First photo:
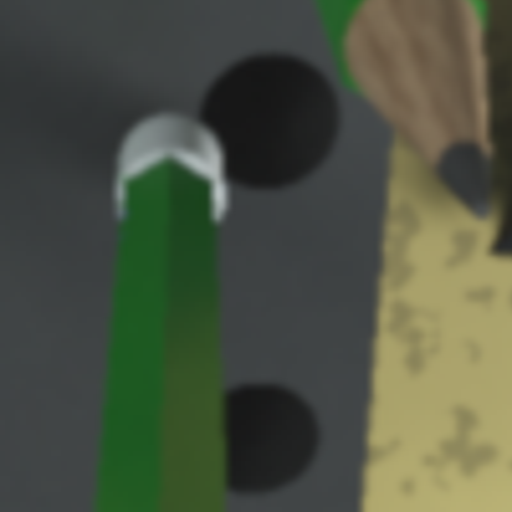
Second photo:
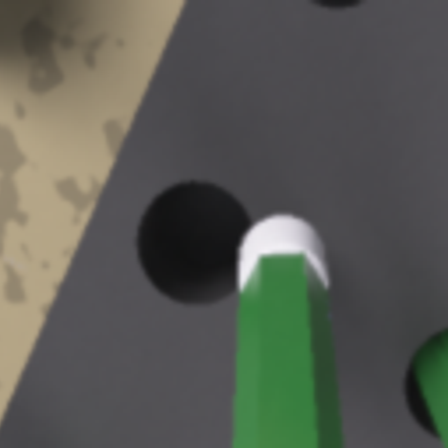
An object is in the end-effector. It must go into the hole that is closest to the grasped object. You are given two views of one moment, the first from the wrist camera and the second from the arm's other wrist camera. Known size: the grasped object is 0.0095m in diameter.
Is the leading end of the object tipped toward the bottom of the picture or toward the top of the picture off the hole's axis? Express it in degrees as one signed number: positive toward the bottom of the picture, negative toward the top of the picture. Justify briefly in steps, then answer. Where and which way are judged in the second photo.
Leading end at [282, 257]
50 mm back along its center line: [287, 410]
If it were straight, that would be at [282, 322]
The difference has a component of 89.4 px toward the bottom of the picture
At about 11.47 px/mm, that's 89.4 / 11.47 = 7.8 mm
Its rear end leans asin(7.8 / 50) = 9° that way, so its leading end points toward the top of the picture
Answer: -9
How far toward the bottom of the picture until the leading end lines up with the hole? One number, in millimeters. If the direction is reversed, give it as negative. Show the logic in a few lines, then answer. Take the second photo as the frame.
Leading end at [282, 257], hole at [196, 244]
Gap along the axis ≈ 1.1 mm
Pushed straight in, it lands at [282, 256]
Its miss has a component of 12.0 px toward the bottom of the picture
Scale that way ≈ 9.19 px/mm
Offset = 12.0 / 9.19 = 1.3 mm
Answer: -1.3
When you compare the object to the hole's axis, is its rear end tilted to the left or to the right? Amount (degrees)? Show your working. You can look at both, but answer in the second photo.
Leading end at [282, 257]
50 mm back along its center line: [287, 410]
If it were straight, that would be at [282, 322]
The difference has a component of 5.2 px to the right
At about 11.22 px/mm, that's 5.2 / 11.22 = 0.5 mm
Its rear end leans asin(0.5 / 50) = 1° that way, so its leading end points to the left
Answer: 1° right
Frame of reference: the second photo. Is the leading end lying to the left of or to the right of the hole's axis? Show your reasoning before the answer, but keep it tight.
Leading end at [282, 257], hole at [196, 244]
Gap along the axis ≈ 1.1 mm
Pushed straight in, it lands at [282, 256]
Its miss has a component of 86.6 px to the right
Scale that way ≈ 8.75 px/mm
Offset = 86.6 / 8.75 = 9.9 mm
Answer: Right
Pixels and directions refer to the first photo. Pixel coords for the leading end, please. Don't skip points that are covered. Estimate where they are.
[170, 162]
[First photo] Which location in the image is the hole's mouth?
[269, 122]
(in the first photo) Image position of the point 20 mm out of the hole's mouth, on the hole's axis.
[293, 216]
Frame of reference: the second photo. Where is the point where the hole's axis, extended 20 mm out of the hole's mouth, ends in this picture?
[187, 264]
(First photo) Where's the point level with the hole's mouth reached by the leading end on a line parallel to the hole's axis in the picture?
[169, 157]
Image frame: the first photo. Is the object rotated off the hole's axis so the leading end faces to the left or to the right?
Right
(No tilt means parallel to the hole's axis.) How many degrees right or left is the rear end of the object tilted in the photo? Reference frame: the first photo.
3° left.
